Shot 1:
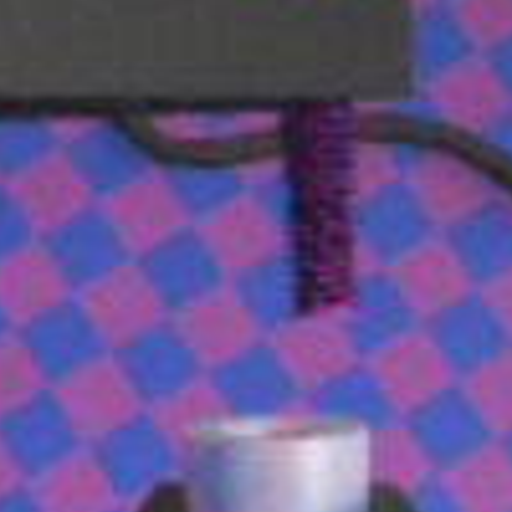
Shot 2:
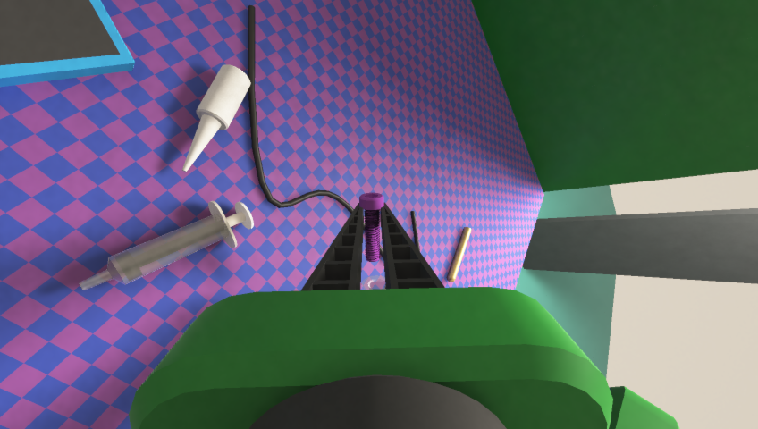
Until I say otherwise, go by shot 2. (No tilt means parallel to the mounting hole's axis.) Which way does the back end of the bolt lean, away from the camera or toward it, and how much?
Away from the camera, 2 degrees.
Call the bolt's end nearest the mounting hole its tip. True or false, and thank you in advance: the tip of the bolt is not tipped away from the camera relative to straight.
True
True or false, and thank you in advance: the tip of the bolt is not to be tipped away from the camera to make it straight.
False
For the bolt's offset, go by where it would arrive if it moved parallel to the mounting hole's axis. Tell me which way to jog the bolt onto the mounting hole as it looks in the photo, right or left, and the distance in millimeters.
Right, 4 millimeters
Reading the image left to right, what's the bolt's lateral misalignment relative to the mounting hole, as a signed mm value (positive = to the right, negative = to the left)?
-4 mm
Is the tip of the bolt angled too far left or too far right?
Too far right
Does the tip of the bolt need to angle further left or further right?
Further left
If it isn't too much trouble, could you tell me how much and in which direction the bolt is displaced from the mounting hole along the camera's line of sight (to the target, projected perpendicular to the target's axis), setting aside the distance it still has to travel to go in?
13 mm away from the camera
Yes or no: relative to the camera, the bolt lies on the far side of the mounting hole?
Yes
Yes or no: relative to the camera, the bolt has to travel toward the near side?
Yes
